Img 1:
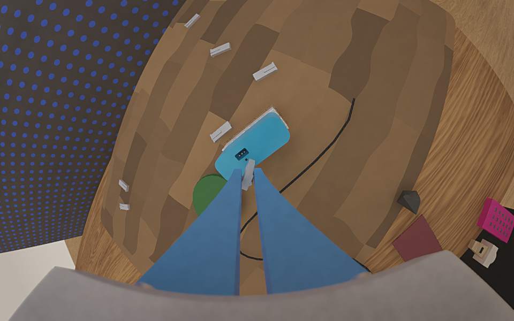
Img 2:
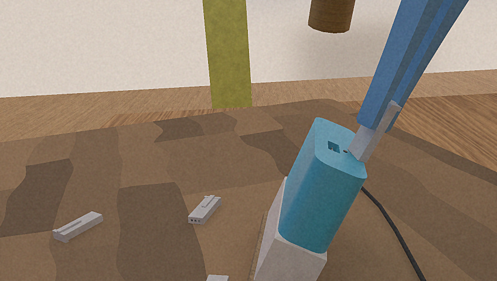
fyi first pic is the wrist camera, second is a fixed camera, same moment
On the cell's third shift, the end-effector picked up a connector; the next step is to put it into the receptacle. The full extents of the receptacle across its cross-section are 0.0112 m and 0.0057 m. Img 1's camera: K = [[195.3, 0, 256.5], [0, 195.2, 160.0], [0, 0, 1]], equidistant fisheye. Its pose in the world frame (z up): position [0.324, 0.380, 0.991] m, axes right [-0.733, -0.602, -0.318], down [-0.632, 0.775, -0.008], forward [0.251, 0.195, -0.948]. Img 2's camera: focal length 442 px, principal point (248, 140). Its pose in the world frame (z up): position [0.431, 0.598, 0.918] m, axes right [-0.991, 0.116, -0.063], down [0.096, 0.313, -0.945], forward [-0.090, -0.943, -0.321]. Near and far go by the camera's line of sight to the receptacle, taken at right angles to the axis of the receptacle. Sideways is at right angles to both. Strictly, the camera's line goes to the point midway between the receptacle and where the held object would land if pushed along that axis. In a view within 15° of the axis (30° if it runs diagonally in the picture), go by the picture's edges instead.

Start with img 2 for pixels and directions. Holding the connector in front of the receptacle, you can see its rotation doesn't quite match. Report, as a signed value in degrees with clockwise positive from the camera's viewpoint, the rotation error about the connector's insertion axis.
-28 degrees
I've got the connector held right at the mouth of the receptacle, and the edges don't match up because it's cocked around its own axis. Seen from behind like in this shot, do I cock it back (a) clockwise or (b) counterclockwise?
a
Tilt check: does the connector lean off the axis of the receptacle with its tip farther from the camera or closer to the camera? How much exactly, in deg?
farther, 1°
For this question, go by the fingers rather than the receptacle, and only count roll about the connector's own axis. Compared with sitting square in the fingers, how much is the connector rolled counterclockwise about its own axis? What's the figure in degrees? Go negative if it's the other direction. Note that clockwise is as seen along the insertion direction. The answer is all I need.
-23
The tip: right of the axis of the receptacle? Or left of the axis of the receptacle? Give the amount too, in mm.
right, 11 mm
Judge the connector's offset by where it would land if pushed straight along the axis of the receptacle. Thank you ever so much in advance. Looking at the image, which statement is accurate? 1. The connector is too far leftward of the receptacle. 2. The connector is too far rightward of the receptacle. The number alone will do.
2
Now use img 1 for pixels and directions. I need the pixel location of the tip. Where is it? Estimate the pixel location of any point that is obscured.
(250, 165)
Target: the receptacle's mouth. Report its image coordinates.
(241, 154)
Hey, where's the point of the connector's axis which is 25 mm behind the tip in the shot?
(246, 179)
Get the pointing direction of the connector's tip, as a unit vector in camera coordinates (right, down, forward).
[0.06, -0.38, 0.92]
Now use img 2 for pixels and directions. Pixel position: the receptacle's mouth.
(333, 146)
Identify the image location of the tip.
(356, 156)
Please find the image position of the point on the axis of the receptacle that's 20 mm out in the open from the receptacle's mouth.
(353, 108)
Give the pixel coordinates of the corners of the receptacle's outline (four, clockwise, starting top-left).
(327, 140), (338, 145), (340, 153), (328, 148)
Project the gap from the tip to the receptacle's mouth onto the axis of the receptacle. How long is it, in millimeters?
0 mm
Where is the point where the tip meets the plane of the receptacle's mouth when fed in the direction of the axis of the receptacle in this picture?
(356, 156)
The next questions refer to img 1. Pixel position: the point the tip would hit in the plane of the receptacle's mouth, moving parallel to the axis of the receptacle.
(250, 164)
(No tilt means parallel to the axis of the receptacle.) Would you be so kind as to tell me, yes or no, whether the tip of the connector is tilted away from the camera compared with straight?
No
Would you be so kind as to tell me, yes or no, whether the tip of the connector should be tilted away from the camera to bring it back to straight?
Yes
